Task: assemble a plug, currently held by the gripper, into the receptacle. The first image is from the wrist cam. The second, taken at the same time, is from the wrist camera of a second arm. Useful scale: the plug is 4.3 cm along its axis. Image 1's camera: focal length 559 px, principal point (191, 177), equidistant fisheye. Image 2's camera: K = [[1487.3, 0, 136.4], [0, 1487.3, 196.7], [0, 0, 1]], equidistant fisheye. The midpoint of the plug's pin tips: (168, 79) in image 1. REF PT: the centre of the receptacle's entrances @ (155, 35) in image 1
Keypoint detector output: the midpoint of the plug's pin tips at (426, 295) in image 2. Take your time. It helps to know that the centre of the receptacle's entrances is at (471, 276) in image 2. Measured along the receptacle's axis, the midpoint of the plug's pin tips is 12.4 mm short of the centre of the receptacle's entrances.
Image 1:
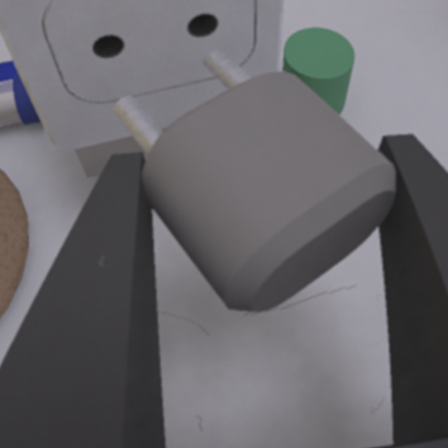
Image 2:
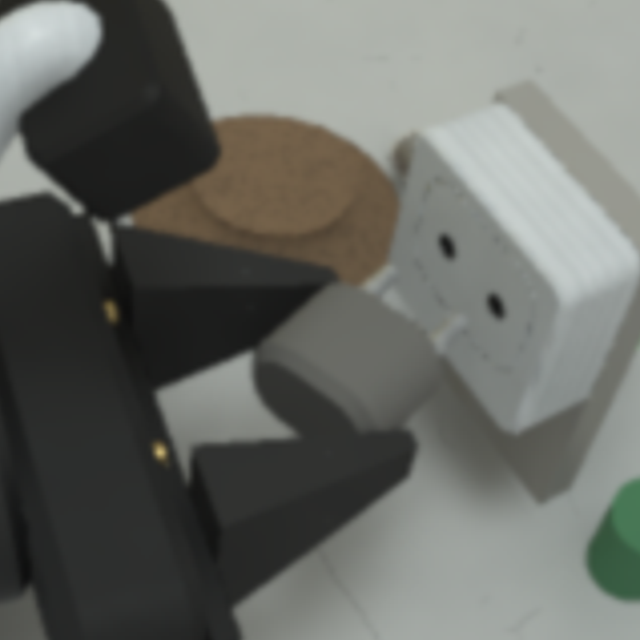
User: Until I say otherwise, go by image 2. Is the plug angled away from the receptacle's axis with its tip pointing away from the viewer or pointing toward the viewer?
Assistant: Away

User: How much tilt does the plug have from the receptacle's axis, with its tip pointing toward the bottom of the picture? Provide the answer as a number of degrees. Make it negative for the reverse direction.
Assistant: -16
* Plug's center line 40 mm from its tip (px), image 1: (313, 237)
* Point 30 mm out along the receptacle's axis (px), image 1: (189, 158)
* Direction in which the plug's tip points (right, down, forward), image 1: [-0.55, -0.66, 0.51]
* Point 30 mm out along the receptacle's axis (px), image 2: (358, 324)
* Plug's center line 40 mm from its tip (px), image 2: (314, 401)
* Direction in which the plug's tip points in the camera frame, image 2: [0.67, -0.50, 0.55]
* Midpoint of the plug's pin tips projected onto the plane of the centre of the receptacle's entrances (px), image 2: (471, 275)
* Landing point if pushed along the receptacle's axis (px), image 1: (155, 35)
